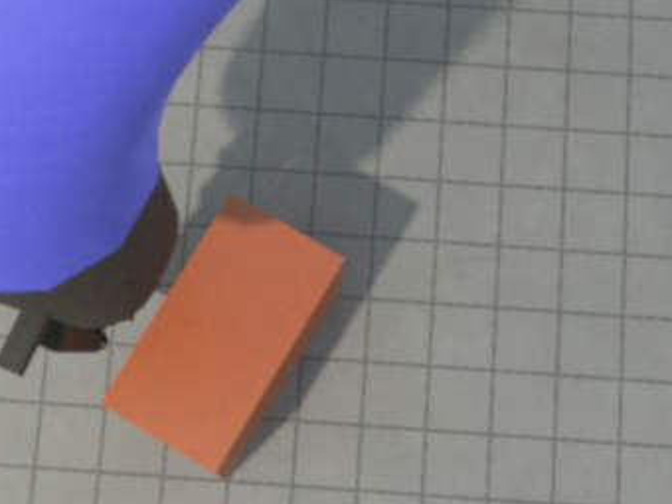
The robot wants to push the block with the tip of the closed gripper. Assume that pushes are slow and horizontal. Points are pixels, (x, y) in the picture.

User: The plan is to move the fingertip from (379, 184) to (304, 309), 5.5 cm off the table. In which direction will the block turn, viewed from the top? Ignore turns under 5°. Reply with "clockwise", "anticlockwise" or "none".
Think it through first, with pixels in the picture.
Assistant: In the picture, it goes mostly down.
The center of mass is at (228, 342). Projected to the push's height, it's at (224, 332).
The push's line passes right of the center of mass.
Pushing down, right of the center of mass, turns it clockwise.
Answer: clockwise
